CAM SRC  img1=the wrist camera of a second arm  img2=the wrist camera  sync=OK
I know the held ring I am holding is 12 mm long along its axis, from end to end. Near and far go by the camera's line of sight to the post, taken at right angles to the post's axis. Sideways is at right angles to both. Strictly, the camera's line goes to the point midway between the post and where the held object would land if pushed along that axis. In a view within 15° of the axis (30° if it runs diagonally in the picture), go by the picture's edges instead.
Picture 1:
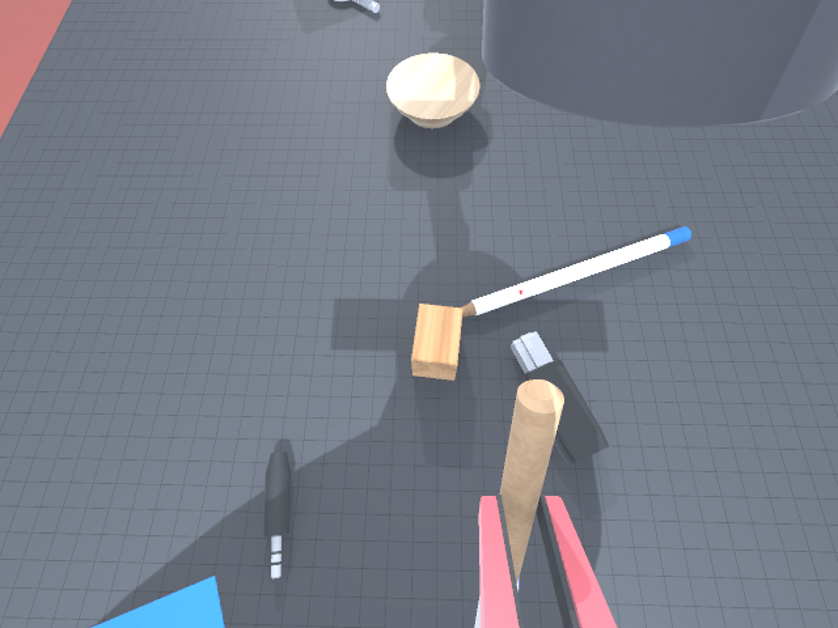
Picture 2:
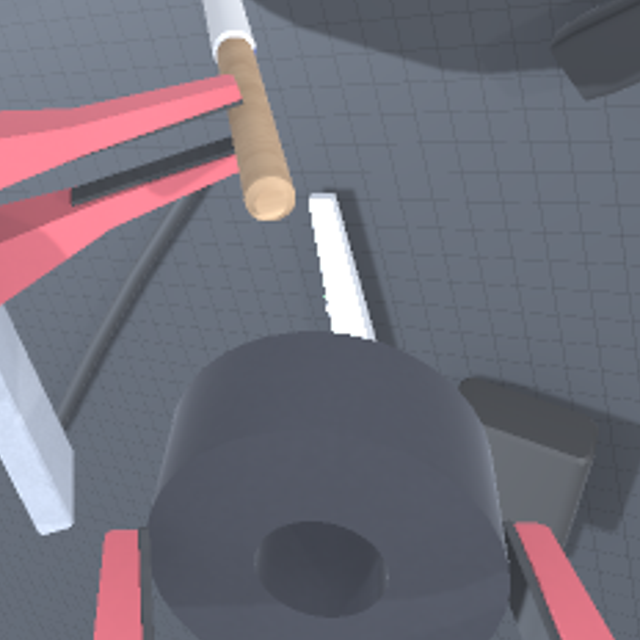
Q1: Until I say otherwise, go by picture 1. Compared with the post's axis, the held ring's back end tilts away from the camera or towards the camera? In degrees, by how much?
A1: towards, 11.5 deg
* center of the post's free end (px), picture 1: (541, 389)
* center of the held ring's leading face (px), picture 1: (645, 53)
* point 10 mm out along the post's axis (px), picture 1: (554, 329)
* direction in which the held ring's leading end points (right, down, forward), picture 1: [0.06, 0.68, 0.73]
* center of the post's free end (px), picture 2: (271, 203)
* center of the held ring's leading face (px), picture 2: (325, 458)
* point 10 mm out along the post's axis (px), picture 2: (282, 248)
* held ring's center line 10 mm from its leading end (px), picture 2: (321, 553)
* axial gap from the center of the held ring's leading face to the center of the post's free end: 39.2 mm
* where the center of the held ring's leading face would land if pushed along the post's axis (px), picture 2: (270, 221)
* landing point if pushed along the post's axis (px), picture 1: (560, 393)
